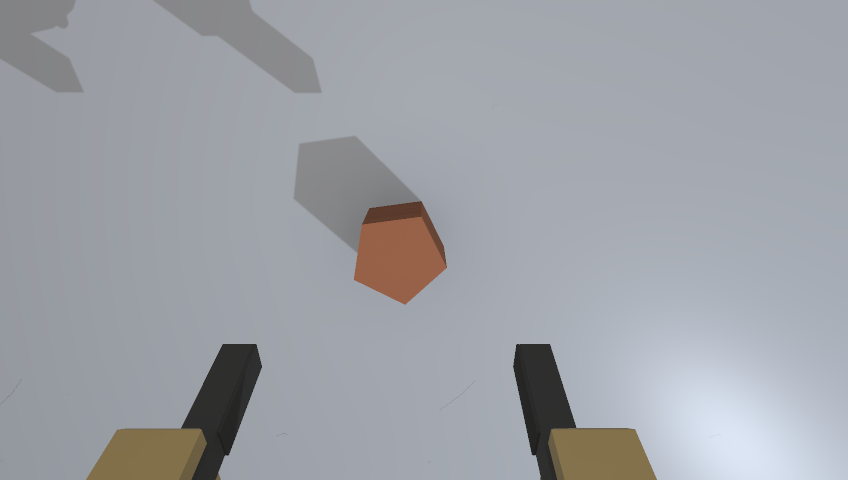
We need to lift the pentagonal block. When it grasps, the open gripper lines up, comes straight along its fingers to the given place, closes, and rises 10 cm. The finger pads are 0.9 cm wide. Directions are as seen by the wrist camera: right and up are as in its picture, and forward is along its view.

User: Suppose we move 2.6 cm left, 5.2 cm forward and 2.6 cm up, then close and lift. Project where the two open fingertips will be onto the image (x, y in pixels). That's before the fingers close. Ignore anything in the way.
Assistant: [239, 258] and [424, 258]

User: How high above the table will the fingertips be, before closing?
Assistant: 1.6 cm

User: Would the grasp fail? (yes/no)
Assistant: yes

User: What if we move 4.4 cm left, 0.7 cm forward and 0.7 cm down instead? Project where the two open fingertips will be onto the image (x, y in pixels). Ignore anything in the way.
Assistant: [123, 373] and [365, 373]

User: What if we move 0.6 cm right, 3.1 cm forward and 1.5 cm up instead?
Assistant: [307, 290] and [515, 290]

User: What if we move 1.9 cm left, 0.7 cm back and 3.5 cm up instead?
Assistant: [181, 233] and [449, 234]

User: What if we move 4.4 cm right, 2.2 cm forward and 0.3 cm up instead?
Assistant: [415, 328] and [634, 328]
